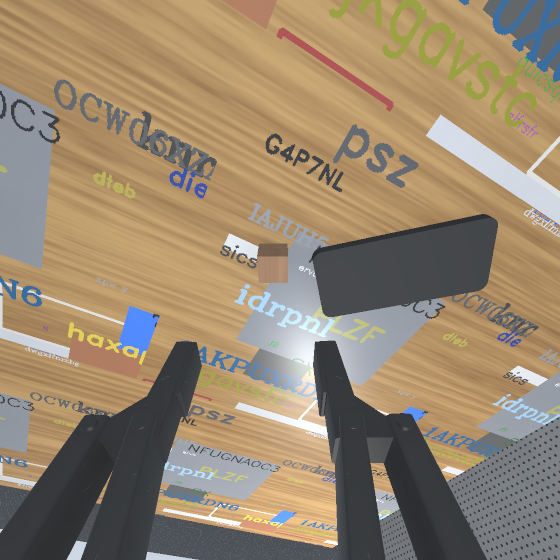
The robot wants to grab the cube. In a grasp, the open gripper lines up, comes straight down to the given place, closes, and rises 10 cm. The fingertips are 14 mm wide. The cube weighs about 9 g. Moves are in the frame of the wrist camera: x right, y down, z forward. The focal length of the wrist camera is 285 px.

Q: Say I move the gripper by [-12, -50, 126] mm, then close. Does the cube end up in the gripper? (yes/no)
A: no

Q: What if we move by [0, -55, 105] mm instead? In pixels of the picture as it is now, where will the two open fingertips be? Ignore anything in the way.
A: [237, 249] and [297, 248]

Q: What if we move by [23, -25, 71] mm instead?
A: [265, 287] and [336, 287]
